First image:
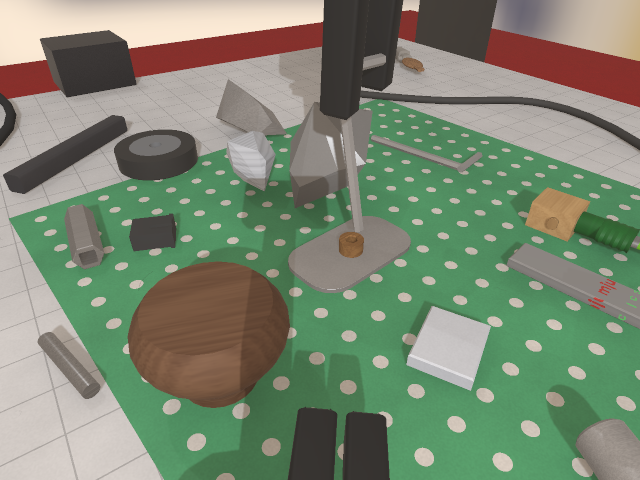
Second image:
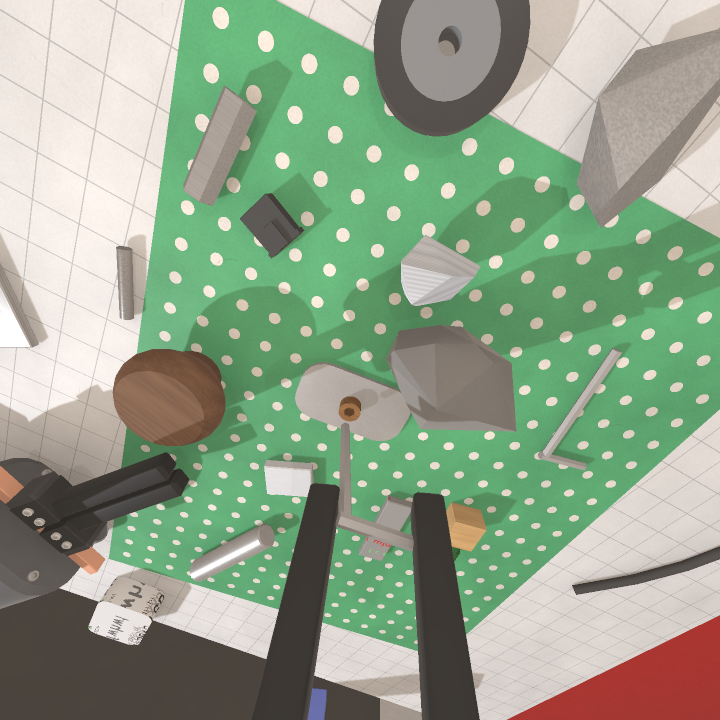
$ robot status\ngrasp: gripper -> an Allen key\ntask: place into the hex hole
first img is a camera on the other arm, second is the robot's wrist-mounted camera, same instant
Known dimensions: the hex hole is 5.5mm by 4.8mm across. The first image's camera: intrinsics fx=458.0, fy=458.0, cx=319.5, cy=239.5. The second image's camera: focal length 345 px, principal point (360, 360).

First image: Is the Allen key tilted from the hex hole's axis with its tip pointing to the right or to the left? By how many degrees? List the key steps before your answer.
Tip at (358, 230)
30 mm back along its center line: (351, 165)
If it were straight, that would be at (362, 169)
The difference has a component of 12.0 px to the left
At about 2.45 px/mm, that's 12.0 / 2.45 = 4.9 mm
Its rear end leans asin(4.9 / 30) = 9° that way, so its tip points to the right
Final answer: 9° right
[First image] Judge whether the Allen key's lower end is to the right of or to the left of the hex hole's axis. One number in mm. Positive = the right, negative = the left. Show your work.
Tip at (358, 230), hex hole at (351, 238)
Gap along the axis ≈ 6.8 mm
Pushed straight in, it lands at (357, 242)
Its miss has a component of 6.4 px to the right
Scale that way ≈ 2.21 px/mm
Offset = 6.4 / 2.21 = 2.9 mm
Final answer: 2.9
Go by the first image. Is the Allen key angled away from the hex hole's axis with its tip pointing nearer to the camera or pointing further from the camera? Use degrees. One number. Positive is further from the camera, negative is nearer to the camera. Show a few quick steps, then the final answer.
If it were straight, the Allen key would be seen about 55° from end-on
It's seen about 65° from end-on
Its rear end leans 65 - 55 = 10° further from the camera, so its tip points nearer to the camera
Final answer: -10
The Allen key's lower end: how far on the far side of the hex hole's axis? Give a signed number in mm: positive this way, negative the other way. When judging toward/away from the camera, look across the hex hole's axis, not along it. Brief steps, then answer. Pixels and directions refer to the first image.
The first image: tip at (358, 230), hex hole at (351, 238)
The second image: tip at (345, 426), hex hole at (349, 412)
Let g be the gap along the axis, d the offset away from the first image's camera, and s the offset to the right in the first image
s ≈ 2.9 mm
In the first image it looks 3.9 mm out along the axis: 0.81 g + 0.59 d - 0.01 s = 3.9
In the second image it looks -1.0 mm across the axis (right is positive): 0.89 d + 0.46 s = -1.0
Solving: g = 6.8 mm, d = -2.6 mm
Final answer: -2.6
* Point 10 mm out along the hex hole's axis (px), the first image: (352, 220)
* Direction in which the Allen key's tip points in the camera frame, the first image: [0.14, 0.89, 0.43]
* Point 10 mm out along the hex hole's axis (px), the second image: (347, 424)
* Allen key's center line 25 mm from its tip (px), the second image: (345, 451)
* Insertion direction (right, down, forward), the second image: [0.06, -0.45, 0.89]
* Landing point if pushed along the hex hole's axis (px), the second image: (346, 418)
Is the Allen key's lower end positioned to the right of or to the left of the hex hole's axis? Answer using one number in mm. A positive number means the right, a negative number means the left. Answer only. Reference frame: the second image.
-1.0
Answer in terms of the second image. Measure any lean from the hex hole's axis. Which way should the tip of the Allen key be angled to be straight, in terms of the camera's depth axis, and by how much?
Toward the camera, 13°
